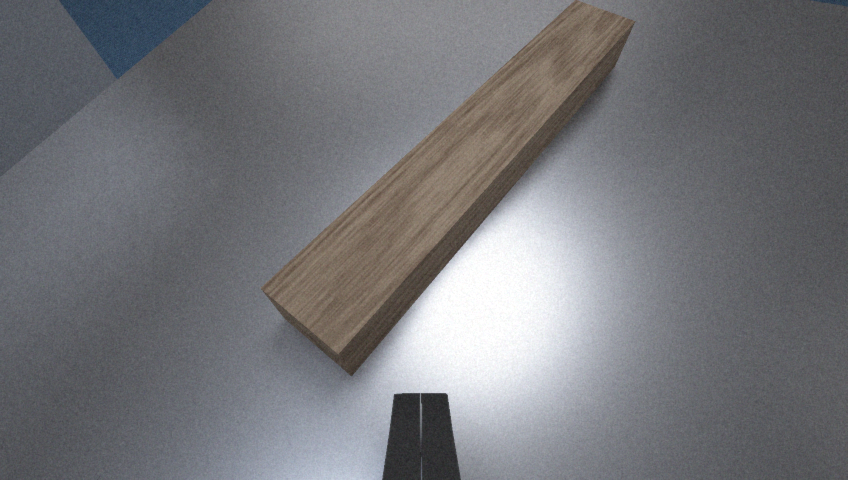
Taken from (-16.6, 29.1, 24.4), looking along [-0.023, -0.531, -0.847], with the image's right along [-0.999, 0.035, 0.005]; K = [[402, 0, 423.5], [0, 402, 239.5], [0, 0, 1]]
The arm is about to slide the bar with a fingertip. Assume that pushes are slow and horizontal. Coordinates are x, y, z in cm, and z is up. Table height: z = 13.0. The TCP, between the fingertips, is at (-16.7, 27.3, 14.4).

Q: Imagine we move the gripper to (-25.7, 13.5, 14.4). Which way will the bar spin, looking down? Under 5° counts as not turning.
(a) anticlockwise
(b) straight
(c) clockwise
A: b

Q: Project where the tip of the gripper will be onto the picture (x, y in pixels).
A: (623, 48)

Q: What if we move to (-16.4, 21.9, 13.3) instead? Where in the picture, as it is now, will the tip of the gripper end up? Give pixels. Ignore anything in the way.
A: (405, 237)

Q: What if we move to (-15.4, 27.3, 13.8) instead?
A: (367, 409)
